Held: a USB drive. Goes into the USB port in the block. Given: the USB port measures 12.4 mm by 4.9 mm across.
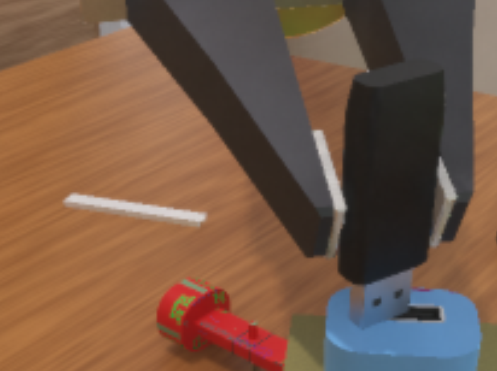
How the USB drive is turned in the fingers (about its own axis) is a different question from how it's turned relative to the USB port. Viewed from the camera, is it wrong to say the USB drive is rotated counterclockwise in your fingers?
No
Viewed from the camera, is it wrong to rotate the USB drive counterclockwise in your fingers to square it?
Yes
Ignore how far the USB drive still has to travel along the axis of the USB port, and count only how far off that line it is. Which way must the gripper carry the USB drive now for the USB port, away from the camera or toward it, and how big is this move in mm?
Away from the camera, 2.4 mm.
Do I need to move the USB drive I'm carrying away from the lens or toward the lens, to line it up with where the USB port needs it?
I need to move it away from the lens.
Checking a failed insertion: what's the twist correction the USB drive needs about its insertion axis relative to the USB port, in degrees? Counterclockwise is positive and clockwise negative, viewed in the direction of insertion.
-37°
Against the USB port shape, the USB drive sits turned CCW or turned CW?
CCW
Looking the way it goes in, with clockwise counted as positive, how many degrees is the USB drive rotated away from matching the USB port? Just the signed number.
-37
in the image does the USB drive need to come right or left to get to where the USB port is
right
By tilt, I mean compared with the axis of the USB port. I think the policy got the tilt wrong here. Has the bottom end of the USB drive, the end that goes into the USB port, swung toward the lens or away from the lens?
away
